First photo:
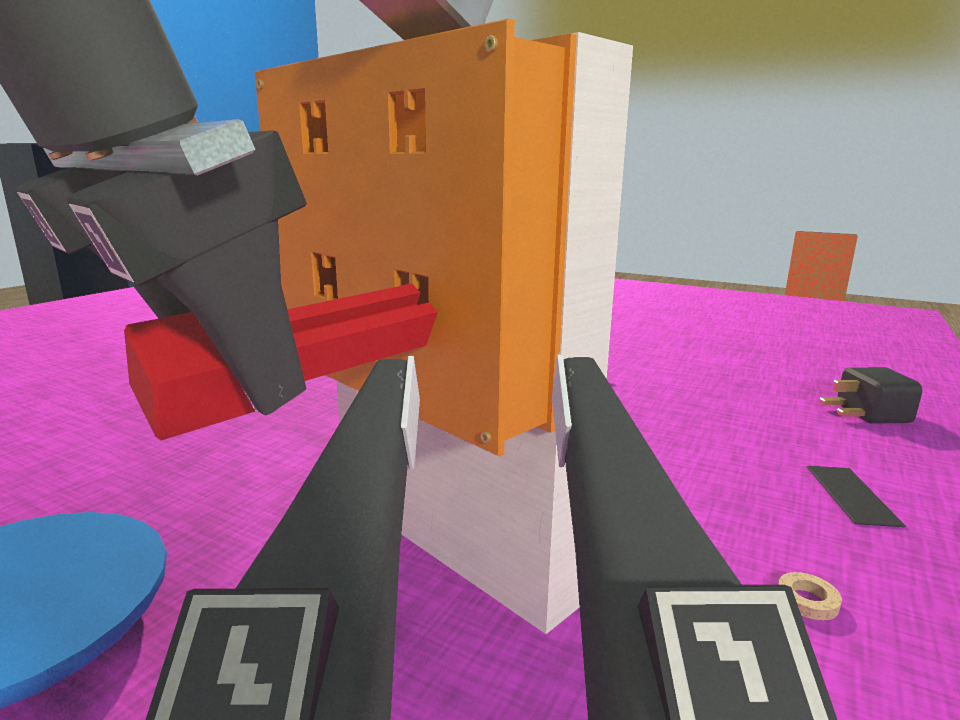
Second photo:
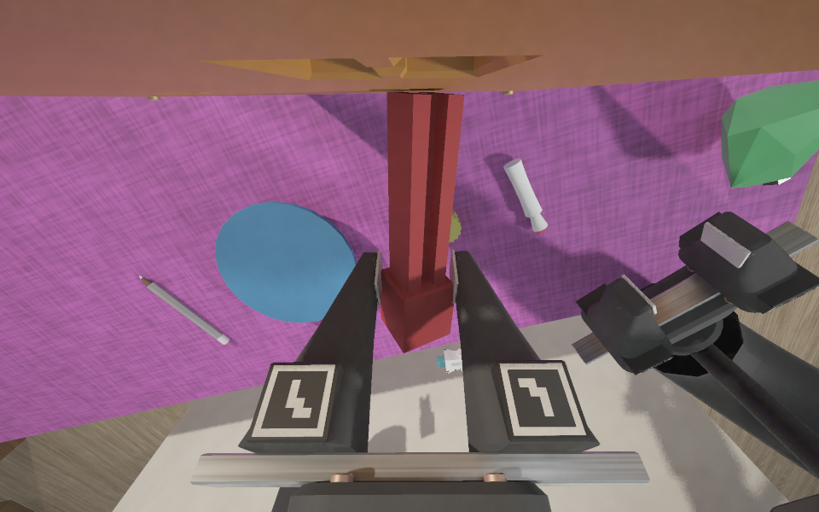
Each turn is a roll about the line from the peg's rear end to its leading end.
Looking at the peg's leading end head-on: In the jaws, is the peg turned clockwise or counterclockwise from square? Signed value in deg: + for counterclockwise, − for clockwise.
29

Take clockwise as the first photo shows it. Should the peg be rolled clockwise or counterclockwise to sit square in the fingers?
counterclockwise

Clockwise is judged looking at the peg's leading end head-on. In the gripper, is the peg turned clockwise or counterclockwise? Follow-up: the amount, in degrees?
counterclockwise, 29 degrees
